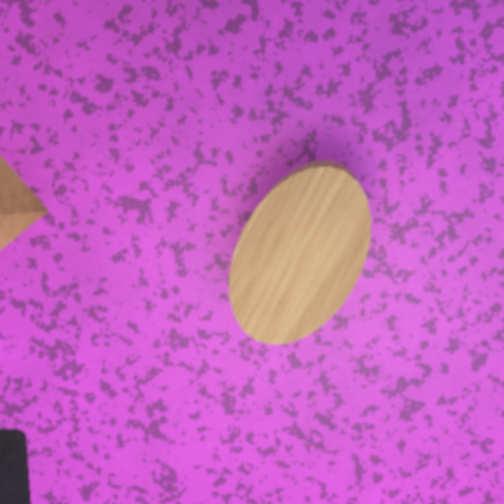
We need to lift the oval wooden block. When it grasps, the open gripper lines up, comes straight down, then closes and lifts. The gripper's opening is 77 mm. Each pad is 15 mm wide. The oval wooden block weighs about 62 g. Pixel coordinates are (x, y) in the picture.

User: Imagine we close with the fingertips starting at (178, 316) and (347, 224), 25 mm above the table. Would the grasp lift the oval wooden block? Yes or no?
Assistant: No
